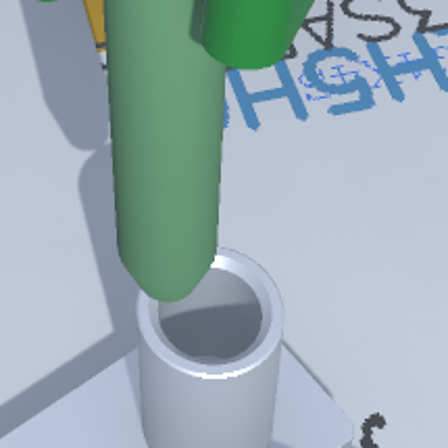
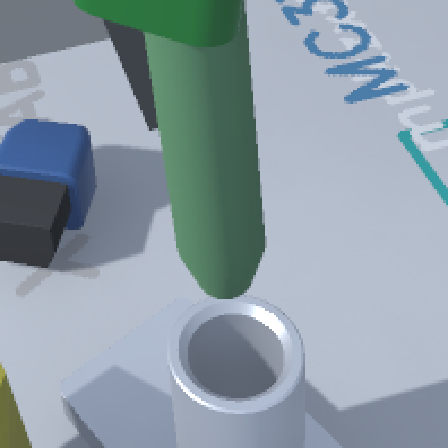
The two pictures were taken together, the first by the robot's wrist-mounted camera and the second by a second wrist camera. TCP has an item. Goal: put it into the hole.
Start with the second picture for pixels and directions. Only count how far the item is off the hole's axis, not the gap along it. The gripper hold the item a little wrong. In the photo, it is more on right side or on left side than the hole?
Left side
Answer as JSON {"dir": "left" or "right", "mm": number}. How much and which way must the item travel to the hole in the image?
{"dir": "right", "mm": 1.0}
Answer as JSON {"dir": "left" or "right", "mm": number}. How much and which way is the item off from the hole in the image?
{"dir": "left", "mm": 1.0}
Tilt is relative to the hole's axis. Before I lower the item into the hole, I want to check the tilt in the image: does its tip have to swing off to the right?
No
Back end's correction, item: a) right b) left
a
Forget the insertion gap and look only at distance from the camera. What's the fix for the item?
Move it toward the camera.
